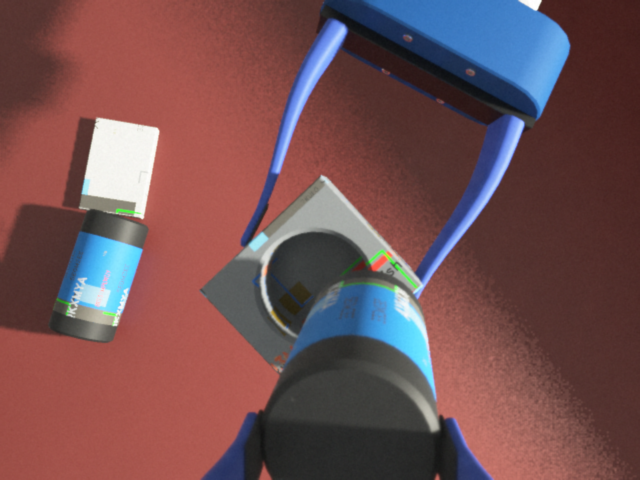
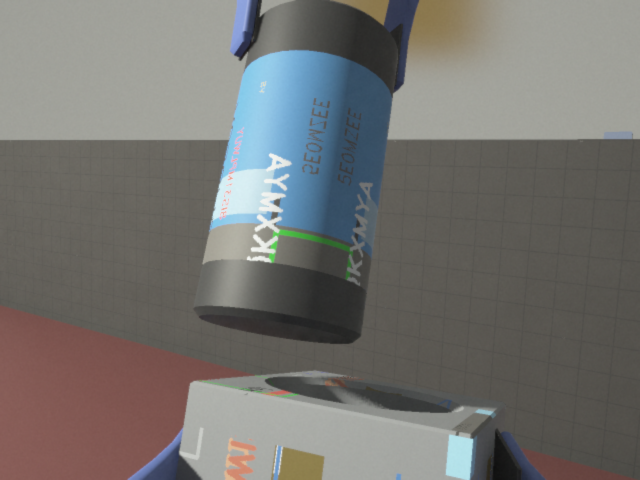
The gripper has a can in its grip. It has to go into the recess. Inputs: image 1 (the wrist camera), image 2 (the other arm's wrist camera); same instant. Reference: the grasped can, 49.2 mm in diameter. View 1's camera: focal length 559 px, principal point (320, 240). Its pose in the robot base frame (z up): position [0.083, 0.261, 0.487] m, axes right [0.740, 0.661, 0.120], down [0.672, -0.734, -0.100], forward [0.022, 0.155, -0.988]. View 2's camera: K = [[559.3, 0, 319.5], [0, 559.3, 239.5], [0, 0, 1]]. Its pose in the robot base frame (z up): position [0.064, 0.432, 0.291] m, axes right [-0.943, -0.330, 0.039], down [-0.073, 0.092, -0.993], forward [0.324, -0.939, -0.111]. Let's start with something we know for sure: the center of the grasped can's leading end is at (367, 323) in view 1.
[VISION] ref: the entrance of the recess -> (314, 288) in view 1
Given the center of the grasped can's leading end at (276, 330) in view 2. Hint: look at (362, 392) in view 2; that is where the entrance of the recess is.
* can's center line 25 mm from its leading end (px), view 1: (363, 345)
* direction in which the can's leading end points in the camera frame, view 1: [0.13, -0.20, 0.97]
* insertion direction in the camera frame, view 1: [0.06, -0.10, 0.99]
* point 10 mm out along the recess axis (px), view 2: (366, 356)
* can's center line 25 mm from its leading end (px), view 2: (290, 248)
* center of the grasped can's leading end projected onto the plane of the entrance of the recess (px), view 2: (269, 379)
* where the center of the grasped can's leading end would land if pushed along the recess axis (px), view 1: (366, 316)
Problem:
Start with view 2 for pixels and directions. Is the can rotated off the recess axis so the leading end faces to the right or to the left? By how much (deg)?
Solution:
left, 2°
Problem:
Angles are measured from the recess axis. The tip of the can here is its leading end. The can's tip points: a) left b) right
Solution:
a
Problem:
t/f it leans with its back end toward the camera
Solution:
false
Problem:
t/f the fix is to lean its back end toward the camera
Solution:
true
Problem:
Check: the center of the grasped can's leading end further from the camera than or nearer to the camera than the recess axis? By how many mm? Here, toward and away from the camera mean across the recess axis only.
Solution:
further, 1.7 mm
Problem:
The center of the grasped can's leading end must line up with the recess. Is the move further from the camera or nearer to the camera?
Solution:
nearer
